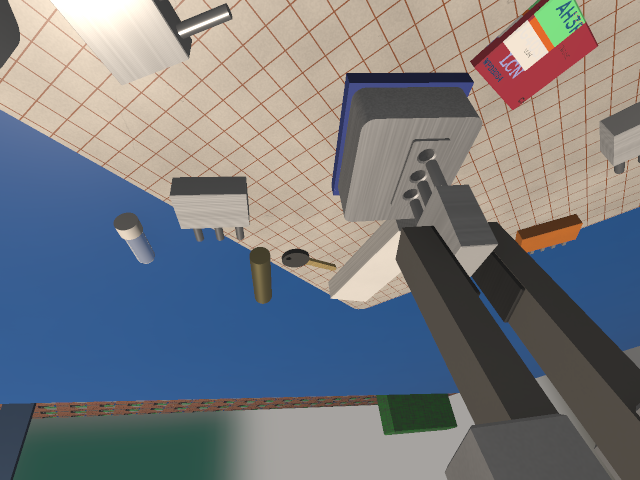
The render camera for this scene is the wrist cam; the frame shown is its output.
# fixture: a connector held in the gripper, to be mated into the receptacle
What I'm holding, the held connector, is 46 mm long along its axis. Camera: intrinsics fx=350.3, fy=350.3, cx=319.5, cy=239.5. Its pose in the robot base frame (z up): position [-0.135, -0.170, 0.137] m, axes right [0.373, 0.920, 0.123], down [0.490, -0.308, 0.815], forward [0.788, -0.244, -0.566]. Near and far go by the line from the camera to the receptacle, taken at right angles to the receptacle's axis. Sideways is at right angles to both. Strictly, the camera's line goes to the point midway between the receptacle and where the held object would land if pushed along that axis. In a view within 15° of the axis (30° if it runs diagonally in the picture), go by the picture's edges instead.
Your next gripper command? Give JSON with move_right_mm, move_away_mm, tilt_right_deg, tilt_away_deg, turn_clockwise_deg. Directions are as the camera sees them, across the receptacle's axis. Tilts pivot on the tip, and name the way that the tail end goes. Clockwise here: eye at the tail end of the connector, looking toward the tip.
{"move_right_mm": -0.4, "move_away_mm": 0.7, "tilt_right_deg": 0, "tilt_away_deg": 0, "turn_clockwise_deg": 0}
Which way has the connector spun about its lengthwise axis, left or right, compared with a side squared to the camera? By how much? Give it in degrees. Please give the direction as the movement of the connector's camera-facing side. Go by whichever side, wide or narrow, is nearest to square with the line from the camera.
Right, 31 degrees
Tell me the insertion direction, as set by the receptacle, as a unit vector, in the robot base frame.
[0.00, 0.00, -1.00]
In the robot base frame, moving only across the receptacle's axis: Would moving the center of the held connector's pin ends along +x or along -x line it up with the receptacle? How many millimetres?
+x, 0.7 mm
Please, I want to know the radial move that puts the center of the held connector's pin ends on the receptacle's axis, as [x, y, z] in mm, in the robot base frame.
[0.7, -0.4, 0.0]
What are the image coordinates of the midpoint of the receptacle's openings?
(418, 176)
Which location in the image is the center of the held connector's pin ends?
(422, 184)
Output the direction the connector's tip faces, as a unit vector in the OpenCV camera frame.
[-0.12, -0.82, 0.57]
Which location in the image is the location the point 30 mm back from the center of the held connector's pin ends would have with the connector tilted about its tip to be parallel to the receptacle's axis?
(444, 239)
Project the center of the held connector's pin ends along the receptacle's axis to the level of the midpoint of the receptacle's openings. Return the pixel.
(418, 175)
